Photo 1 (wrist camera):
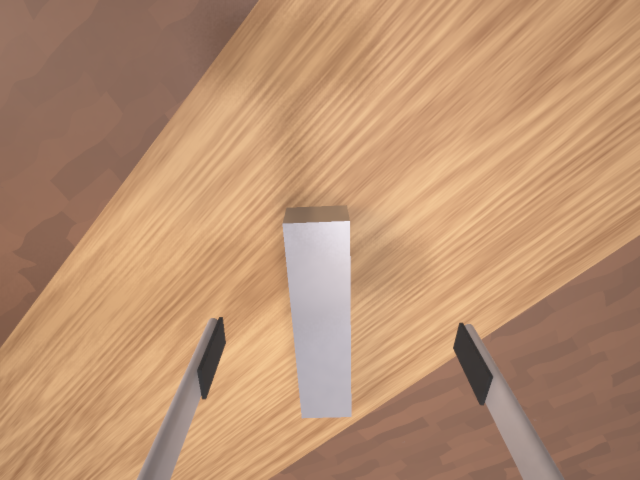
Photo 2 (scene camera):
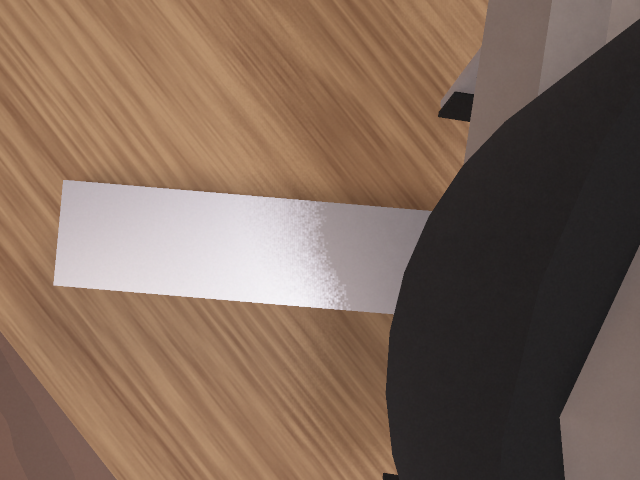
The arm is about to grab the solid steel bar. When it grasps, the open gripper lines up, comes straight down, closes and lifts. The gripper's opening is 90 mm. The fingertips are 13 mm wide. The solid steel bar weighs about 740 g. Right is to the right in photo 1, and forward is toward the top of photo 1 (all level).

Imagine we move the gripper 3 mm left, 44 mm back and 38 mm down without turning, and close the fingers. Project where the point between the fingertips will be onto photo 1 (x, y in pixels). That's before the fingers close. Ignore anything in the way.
(329, 348)

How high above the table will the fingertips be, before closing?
29 mm

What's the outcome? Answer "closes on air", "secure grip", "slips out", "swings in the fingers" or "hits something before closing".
closes on air
